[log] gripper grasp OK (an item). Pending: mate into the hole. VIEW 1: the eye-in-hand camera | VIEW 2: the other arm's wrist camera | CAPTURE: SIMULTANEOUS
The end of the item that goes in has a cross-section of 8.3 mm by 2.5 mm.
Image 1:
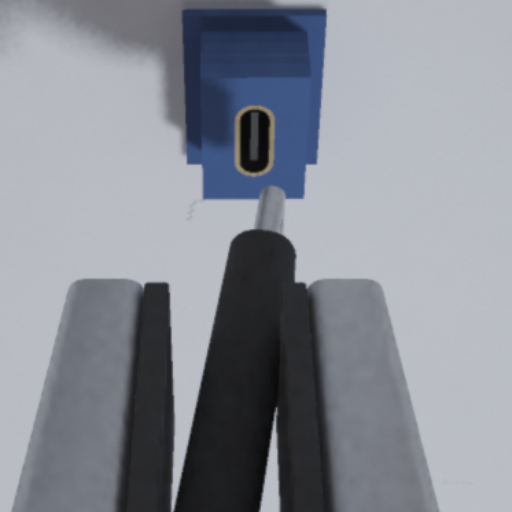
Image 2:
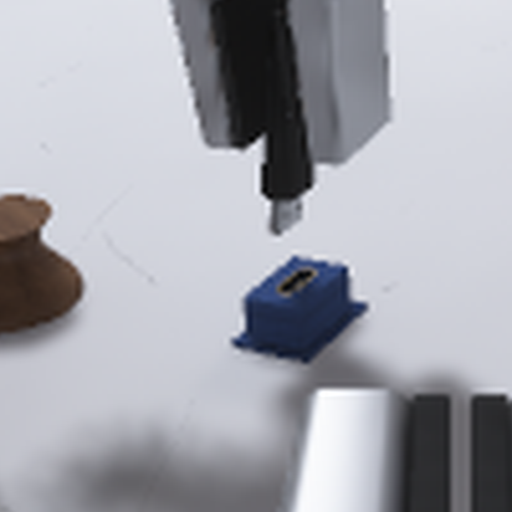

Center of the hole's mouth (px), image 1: (254, 141)
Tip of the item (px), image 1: (272, 213)
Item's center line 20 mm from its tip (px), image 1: (243, 373)
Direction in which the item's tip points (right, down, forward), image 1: [0.16, -0.69, 0.70]
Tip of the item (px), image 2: (285, 225)
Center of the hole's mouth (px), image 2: (296, 281)
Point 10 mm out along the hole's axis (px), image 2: (290, 229)
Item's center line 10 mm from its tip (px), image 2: (288, 174)
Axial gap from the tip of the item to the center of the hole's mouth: 10.0 mm
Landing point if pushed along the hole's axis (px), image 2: (290, 277)
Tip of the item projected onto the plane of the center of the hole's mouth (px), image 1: (269, 148)

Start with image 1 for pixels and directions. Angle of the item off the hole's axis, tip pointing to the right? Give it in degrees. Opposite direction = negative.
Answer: 9

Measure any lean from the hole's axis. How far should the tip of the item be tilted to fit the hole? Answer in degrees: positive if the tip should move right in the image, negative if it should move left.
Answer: -9°

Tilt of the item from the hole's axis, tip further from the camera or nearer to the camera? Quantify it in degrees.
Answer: 1 degree nearer

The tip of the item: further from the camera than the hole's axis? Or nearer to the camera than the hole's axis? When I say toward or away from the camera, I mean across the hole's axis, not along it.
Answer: Further

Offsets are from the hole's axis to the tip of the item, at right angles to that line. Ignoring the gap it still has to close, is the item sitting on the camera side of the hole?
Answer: No

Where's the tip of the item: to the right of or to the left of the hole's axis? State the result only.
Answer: Right

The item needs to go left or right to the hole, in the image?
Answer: Left
